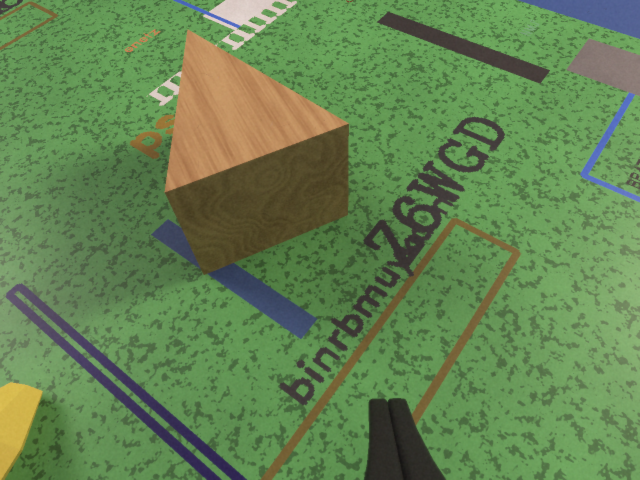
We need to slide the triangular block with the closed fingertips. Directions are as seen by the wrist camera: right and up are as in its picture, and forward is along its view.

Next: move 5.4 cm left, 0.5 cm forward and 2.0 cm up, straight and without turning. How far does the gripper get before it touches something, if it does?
All the way
